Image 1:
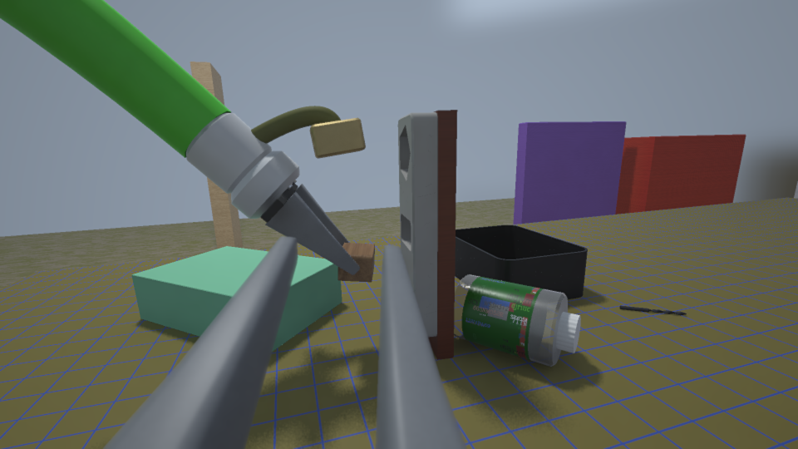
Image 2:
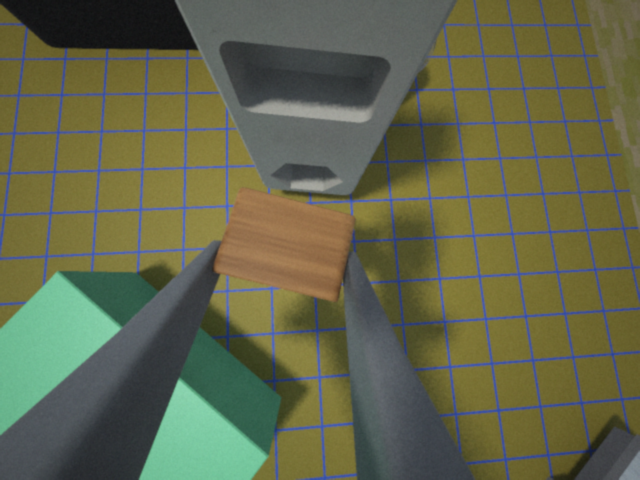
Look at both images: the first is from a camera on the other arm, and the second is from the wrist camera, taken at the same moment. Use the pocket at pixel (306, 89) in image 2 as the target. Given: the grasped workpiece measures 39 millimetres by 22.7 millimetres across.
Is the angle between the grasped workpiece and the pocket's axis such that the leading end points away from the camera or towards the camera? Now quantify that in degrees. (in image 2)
4° away

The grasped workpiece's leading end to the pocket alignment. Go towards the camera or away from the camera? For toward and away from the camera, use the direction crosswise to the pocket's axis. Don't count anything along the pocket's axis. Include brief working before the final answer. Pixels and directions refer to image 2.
Image 2: leading end at [298, 211], pocket at [306, 89]
Image 1: leading end at [373, 262], pocket at [405, 231]
Let g be the gap along the axis, d the offset away from image 2's camera, and s the offset to the right in image 2
s ≈ 0.8 mm
In image 2 it looks 37.9 mm out along the axis: 0.78 g + 0.63 d = 37.9
In image 1 it looks 24.4 mm across the axis (down is positive): 0.96 d + 0.29 s = 24.4
Solving: g = 28.3 mm, d = 25.2 mm
=> Towards

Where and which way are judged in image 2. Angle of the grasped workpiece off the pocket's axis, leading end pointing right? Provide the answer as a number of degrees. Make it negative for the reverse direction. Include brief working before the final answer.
Leading end at [298, 211]
20 mm back along its center line: [283, 265]
If it were straight, that would be at [293, 267]
The difference has a component of 10.1 px left
At about 2.92 px/mm, that's 10.1 / 2.92 = 3.5 mm
Its back end leans asin(3.5 / 20) = 10° that way, so its leading end points right
=> +10

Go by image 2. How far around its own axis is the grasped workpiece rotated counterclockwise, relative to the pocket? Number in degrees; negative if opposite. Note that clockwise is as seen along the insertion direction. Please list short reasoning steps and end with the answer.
Across its leading end, its midline runs from [246, 198] to [349, 224]
Matched to the pocket, that would run from [246, 199] to [349, 224]
So it's rolled about 1° clockwise
=> -1
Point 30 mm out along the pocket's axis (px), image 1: [370, 233]
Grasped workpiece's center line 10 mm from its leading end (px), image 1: [361, 261]
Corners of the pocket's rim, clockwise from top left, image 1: [400, 213], [410, 221], [411, 252], [401, 239]
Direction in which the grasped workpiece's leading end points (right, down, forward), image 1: [1.00, 0.05, 0.00]
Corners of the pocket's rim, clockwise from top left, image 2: [213, 38], [395, 58], [369, 123], [242, 111]
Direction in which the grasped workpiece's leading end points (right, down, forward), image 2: [0.23, -0.95, 0.22]
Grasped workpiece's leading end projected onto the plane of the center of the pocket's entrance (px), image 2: [304, 138]
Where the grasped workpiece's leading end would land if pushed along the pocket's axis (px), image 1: [406, 259]
